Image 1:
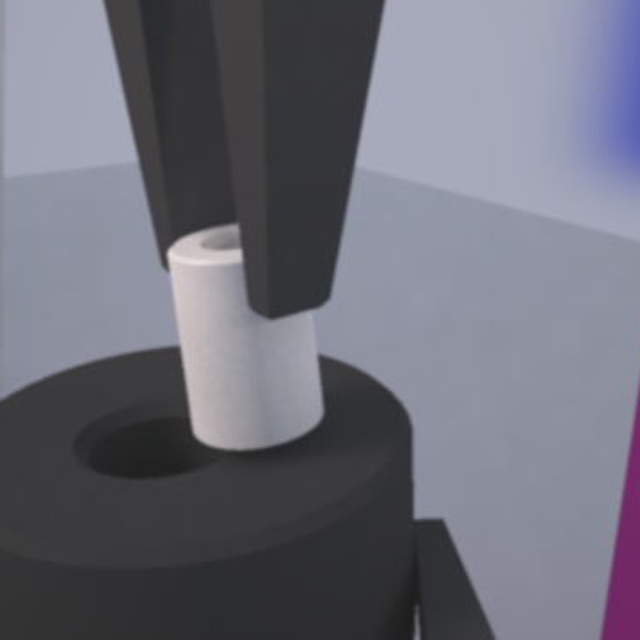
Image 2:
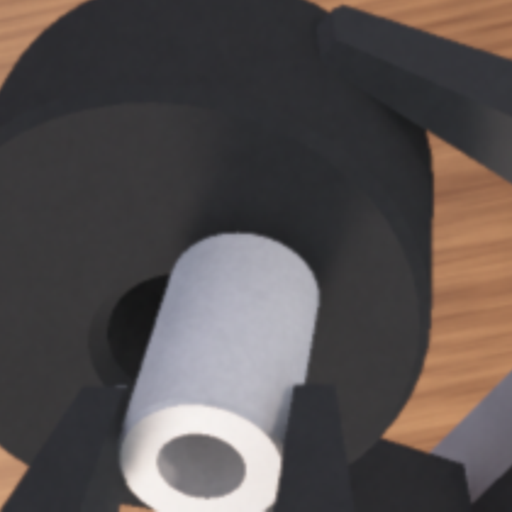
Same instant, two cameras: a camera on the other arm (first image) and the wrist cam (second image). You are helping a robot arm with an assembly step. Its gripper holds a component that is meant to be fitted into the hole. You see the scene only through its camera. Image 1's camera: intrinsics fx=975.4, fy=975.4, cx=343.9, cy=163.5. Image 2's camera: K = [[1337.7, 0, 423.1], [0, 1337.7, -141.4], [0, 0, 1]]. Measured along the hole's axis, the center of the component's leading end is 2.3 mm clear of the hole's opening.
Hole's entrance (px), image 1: [161, 435]
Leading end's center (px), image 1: [258, 417]
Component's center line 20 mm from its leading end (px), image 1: [239, 269]
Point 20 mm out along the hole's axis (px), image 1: [151, 288]
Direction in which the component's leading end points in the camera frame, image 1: [0.10, 0.98, 0.19]
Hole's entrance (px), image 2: [183, 349]
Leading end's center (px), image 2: [244, 292]
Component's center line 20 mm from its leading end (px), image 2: [209, 434]
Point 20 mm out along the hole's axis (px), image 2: [147, 483]
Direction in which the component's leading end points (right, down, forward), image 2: [0.05, -0.41, 0.91]
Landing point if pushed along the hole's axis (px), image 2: [247, 279]
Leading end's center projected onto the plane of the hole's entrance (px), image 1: [259, 433]
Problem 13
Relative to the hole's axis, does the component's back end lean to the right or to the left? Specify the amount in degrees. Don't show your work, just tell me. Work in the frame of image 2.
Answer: Left, 1°
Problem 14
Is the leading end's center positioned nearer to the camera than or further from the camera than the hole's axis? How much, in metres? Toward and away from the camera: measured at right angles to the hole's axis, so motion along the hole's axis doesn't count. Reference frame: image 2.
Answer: Nearer, 0.0116 m
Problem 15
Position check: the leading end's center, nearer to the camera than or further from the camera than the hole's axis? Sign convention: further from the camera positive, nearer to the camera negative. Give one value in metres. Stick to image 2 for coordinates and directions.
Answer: -0.0116
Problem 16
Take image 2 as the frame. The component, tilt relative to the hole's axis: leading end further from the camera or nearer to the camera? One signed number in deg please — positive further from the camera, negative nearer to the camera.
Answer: -4
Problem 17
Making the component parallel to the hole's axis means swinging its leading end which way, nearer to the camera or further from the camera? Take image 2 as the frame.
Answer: Further
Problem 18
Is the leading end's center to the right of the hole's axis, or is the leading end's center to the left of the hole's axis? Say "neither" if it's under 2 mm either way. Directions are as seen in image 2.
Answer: Right
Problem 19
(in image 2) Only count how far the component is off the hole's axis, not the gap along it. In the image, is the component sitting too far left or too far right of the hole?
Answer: Right
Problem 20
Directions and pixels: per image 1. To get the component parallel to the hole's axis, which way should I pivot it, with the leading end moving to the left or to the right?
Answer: Left
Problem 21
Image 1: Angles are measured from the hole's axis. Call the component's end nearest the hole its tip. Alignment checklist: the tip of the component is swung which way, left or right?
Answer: right
